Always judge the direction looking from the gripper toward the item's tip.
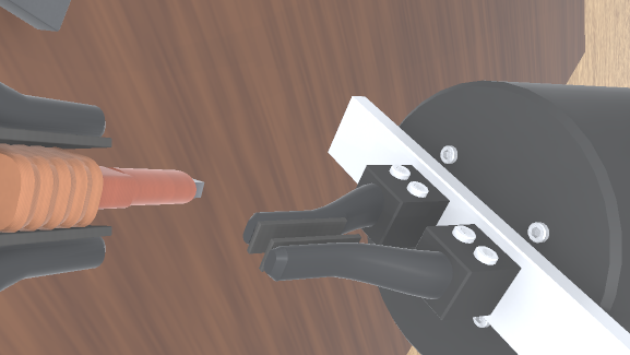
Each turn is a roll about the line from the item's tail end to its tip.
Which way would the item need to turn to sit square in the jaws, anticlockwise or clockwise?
anticlockwise
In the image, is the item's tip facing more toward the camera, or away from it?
away
